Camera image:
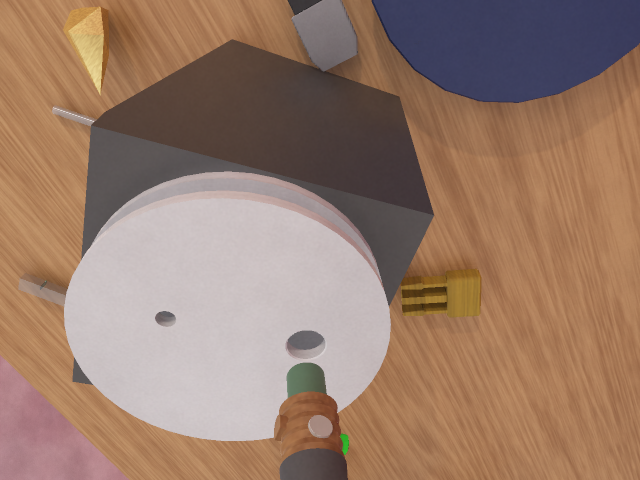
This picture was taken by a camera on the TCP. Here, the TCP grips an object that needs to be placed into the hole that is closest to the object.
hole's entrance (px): x=306, y=345
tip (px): x=305, y=374
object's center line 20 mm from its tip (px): x=312, y=457
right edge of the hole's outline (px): x=325, y=344
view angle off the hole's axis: 44°
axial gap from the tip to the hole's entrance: 11.8 mm
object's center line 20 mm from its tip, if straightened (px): x=309, y=455
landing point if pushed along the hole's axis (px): x=303, y=338
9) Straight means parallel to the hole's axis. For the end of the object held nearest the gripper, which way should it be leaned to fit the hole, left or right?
left
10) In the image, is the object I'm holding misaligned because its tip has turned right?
No
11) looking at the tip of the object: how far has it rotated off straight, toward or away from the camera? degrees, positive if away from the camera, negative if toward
-2°
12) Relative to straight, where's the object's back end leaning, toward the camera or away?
It's leaning away from the camera.
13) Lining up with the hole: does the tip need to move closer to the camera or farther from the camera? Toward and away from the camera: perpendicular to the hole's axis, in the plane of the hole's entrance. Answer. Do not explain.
farther
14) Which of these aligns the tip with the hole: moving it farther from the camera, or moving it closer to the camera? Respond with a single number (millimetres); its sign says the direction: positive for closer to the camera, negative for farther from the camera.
-2.6
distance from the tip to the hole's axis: 2.7 mm
